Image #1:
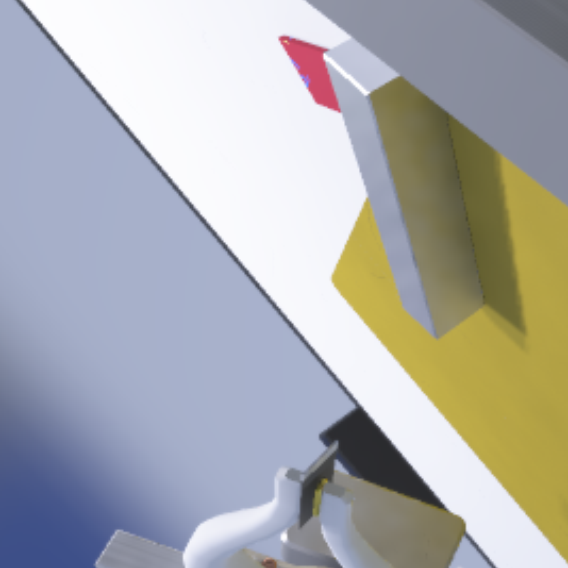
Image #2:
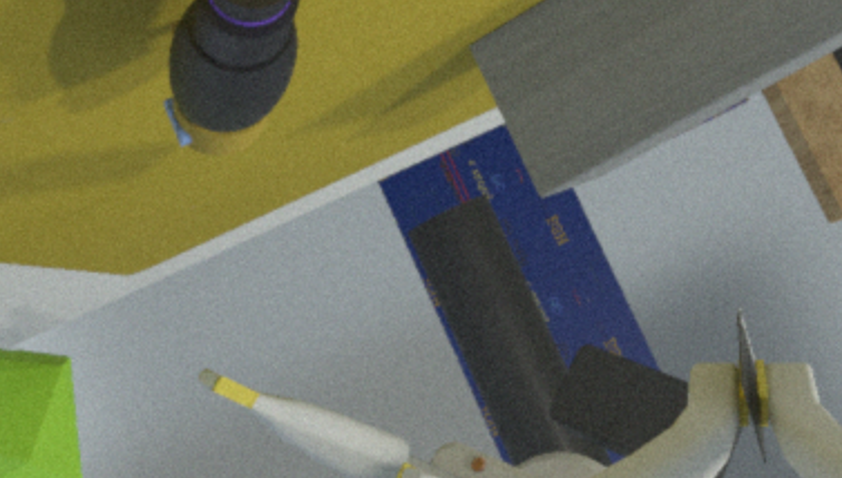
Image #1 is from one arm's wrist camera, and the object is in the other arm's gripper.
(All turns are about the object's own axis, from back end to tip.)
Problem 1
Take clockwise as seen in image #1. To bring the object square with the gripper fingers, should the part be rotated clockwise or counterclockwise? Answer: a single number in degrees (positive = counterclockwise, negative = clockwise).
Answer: 16.2

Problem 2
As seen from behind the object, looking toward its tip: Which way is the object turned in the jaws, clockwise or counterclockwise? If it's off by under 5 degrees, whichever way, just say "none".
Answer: counterclockwise
